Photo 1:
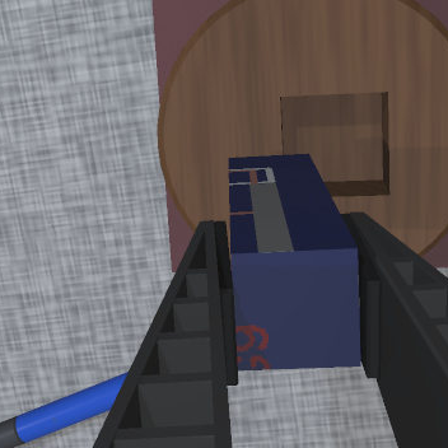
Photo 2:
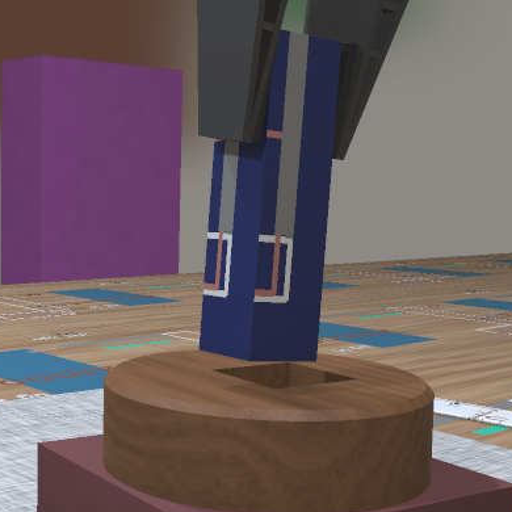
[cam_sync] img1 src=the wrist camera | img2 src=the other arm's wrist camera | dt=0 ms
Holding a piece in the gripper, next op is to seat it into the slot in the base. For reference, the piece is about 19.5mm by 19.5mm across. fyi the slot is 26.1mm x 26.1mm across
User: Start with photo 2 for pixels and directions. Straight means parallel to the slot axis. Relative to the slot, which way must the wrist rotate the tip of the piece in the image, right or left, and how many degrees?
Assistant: Right, 3 degrees
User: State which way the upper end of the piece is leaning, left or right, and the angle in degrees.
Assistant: Right, 3 degrees
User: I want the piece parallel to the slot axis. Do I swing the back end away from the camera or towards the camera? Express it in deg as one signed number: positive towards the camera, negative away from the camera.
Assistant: +4
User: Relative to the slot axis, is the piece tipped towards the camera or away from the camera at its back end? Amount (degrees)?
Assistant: Away, 4 degrees
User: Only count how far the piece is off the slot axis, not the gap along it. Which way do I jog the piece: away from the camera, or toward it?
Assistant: away
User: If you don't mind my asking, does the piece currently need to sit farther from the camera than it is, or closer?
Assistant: farther
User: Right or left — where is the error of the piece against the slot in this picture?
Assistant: Left
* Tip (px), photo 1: [270, 194]
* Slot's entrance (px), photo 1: [335, 146]
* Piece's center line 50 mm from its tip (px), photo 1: [285, 261]
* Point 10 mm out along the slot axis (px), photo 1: [337, 155]
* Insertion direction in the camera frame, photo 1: [0.13, -0.21, 0.97]
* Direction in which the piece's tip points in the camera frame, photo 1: [0.06, -0.18, 0.98]
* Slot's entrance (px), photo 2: [283, 374]
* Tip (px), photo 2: [256, 355]
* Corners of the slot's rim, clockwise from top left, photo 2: [210, 369], [289, 362], [358, 379], [275, 389]
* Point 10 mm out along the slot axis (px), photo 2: [284, 335]
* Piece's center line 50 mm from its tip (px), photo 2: [273, 142]
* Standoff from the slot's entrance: 7.7 mm
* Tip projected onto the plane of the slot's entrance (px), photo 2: [255, 387]
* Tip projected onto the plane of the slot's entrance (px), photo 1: [270, 186]
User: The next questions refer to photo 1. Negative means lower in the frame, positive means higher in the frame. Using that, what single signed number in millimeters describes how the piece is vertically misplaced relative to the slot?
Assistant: -10.9 mm
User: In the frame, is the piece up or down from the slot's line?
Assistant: It's down from the line in the frame.
